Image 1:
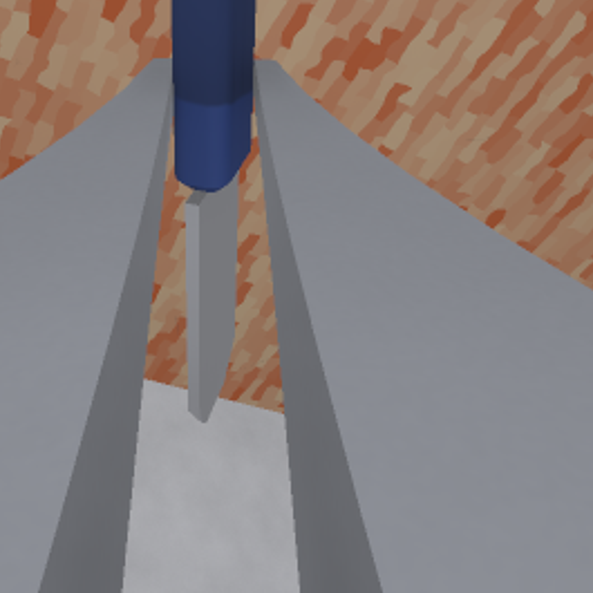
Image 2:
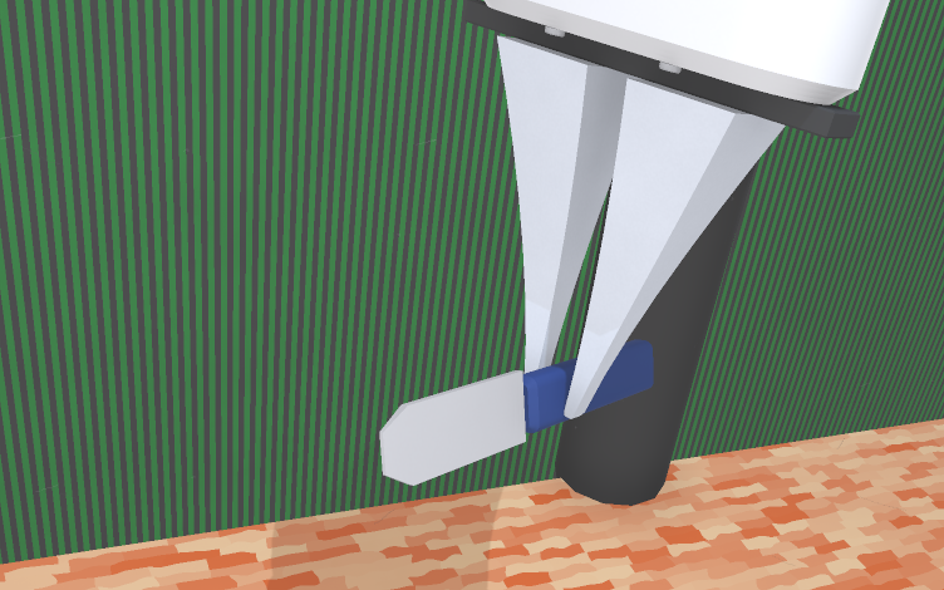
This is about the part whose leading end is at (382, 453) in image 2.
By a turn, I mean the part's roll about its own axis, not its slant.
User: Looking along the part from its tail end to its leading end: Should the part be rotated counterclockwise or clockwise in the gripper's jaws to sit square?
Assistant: Counterclockwise

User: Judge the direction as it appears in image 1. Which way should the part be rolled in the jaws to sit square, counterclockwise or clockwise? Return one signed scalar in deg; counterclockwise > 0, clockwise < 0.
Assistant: 19

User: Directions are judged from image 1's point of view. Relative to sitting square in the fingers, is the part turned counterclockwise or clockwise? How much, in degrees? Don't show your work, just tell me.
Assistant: Clockwise, 19 deg
